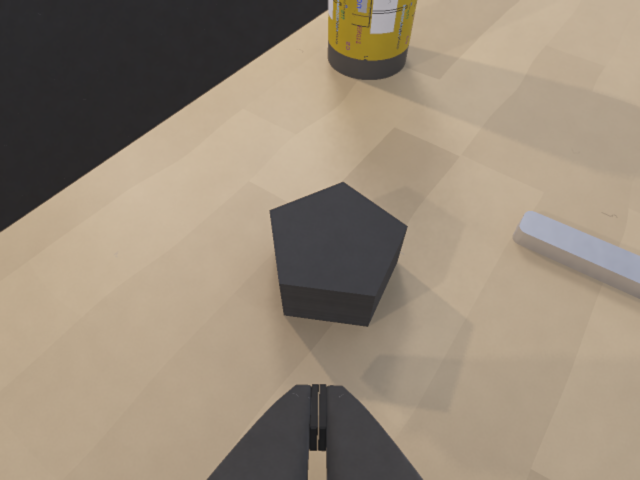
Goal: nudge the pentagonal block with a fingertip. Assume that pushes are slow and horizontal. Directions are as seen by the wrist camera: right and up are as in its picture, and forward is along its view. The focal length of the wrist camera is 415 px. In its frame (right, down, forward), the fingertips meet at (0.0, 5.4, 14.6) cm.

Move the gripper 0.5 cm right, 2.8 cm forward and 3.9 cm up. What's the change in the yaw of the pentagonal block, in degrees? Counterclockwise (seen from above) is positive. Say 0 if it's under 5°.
0

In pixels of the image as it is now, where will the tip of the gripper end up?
(331, 275)

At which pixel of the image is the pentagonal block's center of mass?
(333, 254)

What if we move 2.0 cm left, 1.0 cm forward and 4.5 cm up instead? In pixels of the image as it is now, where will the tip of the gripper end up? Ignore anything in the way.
(266, 263)

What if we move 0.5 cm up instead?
(319, 379)

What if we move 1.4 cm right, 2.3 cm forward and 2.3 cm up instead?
(354, 316)

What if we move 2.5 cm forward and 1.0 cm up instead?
(319, 347)
